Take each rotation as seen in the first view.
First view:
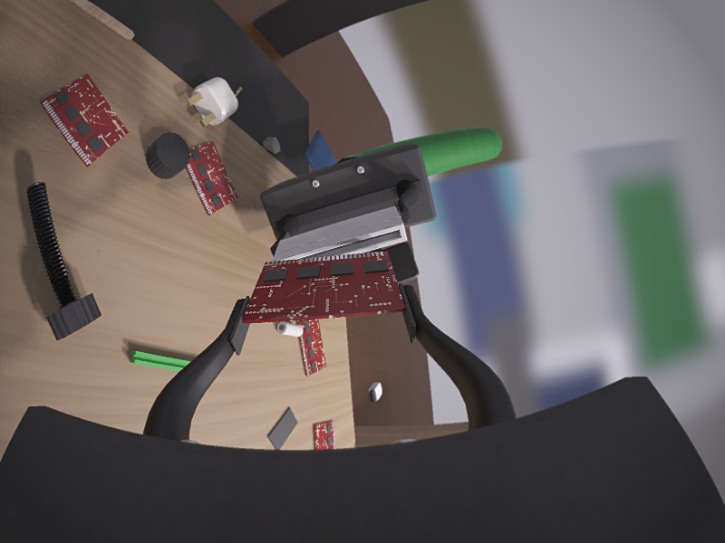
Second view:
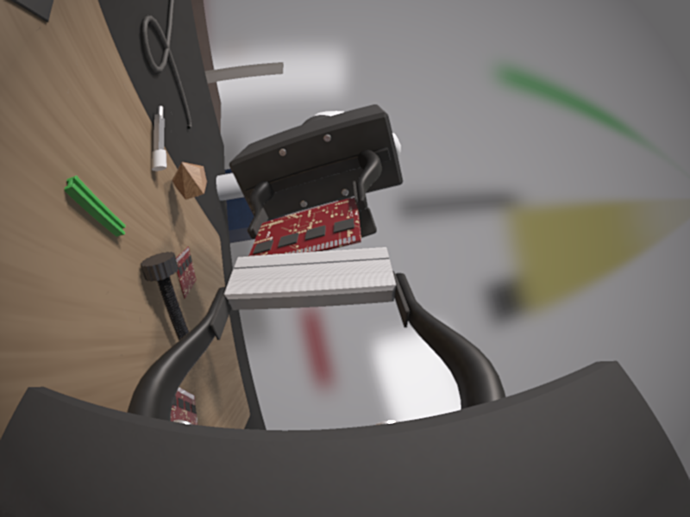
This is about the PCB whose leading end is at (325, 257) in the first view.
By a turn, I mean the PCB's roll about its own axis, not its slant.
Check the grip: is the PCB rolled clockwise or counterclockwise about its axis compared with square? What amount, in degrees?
0°
